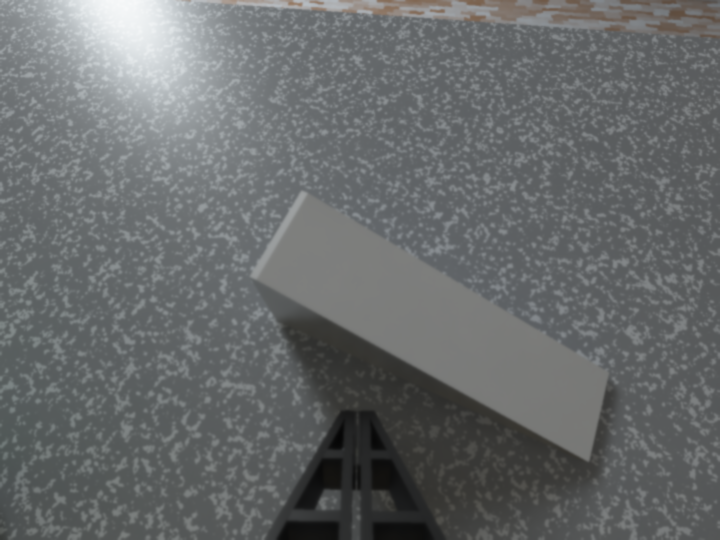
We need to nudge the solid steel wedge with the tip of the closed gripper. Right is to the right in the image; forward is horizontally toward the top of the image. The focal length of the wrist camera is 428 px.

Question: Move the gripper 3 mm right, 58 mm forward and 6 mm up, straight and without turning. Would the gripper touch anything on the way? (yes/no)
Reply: yes
